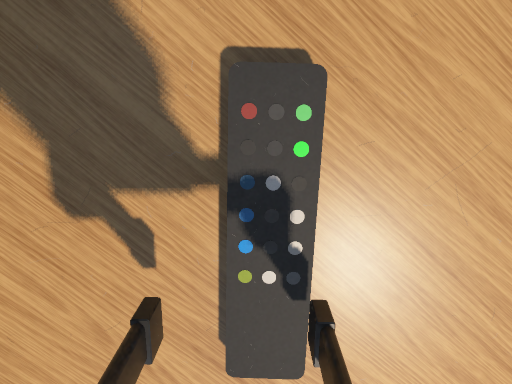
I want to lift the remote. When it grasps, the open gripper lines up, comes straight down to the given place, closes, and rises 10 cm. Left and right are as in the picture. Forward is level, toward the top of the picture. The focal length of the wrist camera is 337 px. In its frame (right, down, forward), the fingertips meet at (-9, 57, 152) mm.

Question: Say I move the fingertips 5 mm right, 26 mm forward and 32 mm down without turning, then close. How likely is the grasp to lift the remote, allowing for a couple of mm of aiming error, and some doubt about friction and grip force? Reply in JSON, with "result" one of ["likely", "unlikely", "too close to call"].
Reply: {"result": "too close to call"}

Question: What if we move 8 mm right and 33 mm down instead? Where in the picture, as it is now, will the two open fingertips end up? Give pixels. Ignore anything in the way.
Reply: (194, 281) and (314, 283)

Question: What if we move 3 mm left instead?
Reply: (156, 317) and (302, 320)

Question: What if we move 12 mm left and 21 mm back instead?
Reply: (139, 358) and (280, 360)
